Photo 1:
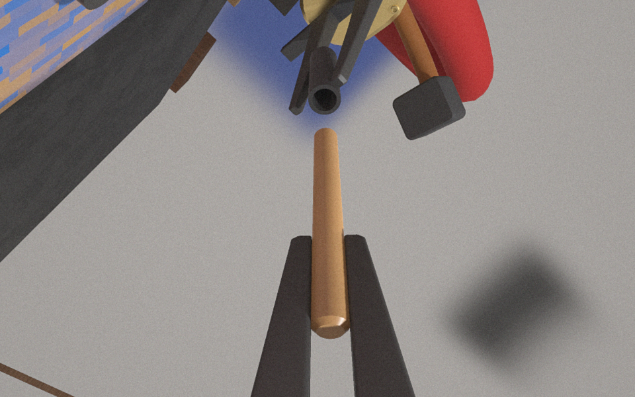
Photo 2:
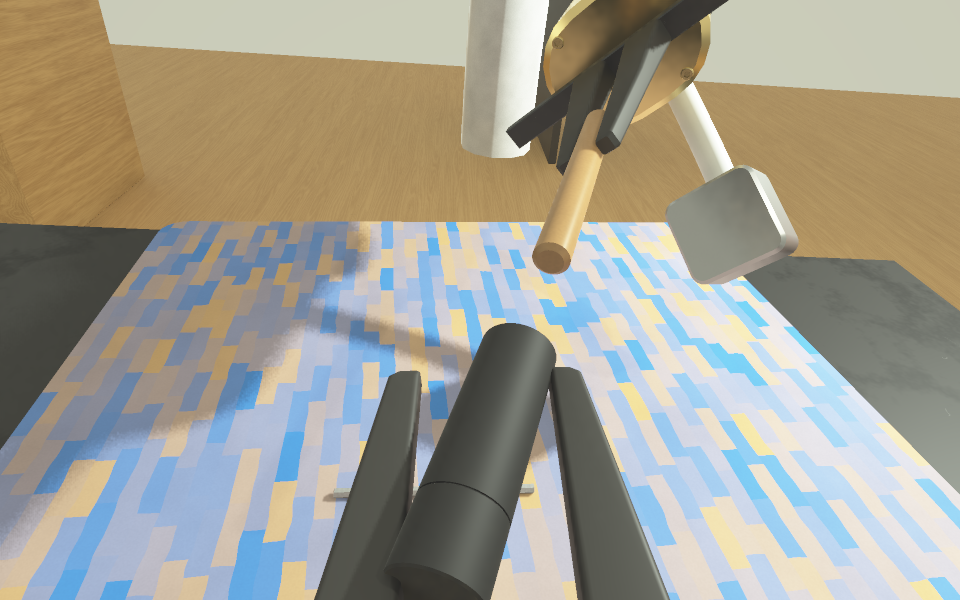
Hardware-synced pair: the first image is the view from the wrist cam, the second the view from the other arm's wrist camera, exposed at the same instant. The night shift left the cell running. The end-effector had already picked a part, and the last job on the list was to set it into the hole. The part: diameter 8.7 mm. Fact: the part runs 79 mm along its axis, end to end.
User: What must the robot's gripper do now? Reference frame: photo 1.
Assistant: It's lined up and straight, so guide it straight in.
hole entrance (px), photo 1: [324, 100]
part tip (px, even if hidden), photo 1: [325, 136]
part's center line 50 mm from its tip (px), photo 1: [328, 234]
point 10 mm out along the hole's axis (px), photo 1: [324, 111]
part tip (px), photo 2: [550, 261]
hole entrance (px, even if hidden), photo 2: [518, 352]
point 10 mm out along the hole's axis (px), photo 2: [530, 317]
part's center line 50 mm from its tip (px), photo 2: [585, 161]
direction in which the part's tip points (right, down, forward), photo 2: [-0.29, 0.62, -0.73]
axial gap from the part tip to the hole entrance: 28.9 mm
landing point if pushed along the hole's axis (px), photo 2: [518, 352]
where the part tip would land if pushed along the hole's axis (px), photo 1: [324, 100]
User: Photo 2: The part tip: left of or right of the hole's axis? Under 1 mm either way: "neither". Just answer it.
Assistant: neither
